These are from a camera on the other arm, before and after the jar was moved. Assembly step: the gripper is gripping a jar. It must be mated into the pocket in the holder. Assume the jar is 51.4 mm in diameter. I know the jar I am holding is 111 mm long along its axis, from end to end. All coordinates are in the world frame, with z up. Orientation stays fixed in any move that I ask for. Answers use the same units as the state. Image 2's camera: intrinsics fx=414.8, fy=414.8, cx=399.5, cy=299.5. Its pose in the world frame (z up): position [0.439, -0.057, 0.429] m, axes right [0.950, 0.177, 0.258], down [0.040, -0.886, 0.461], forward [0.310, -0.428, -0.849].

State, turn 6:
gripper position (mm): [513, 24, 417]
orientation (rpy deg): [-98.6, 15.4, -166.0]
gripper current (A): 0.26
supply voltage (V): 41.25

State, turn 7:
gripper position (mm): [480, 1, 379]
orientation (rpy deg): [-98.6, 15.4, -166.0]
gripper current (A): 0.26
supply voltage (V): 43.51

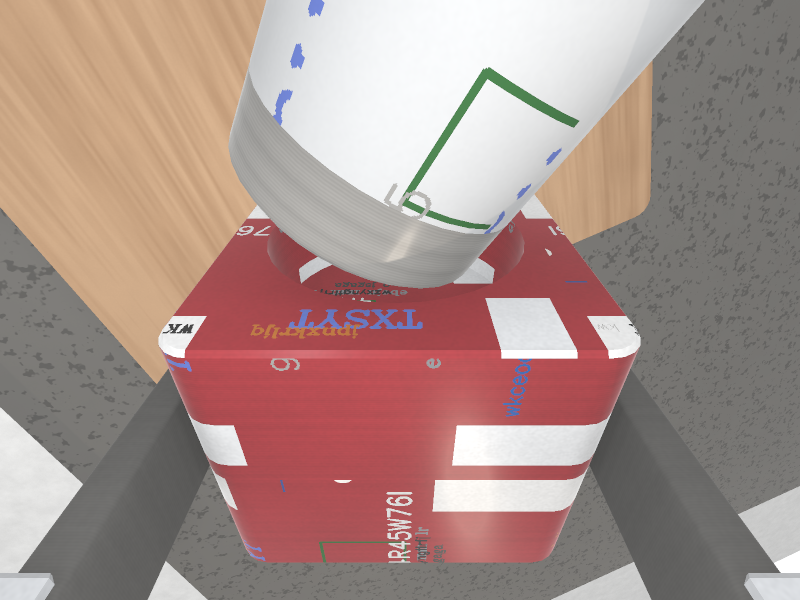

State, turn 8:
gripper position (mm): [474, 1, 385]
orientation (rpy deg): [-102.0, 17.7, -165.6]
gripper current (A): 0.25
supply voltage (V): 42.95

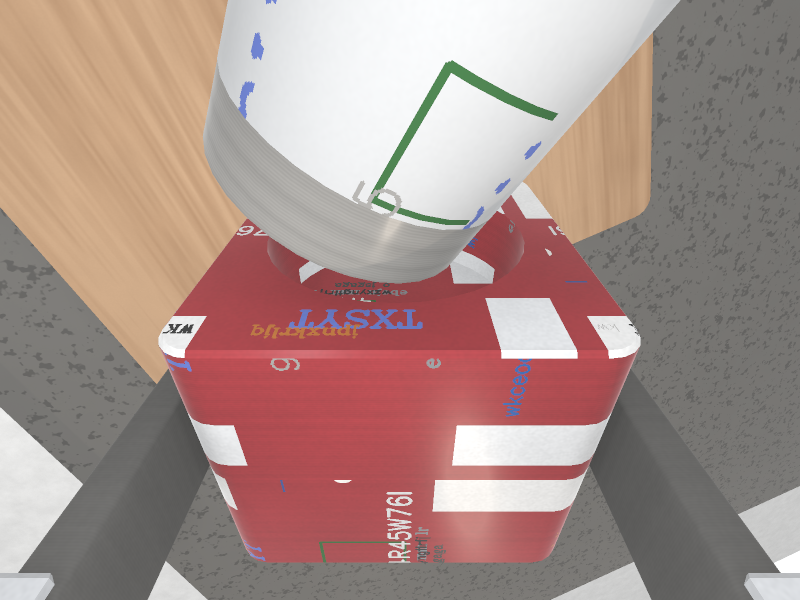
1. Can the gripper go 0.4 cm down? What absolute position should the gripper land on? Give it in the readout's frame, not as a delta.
[474, 1, 381]

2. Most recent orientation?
[-102.0, 17.7, -165.6]

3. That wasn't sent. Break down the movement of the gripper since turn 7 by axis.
[-6, 0, 6]
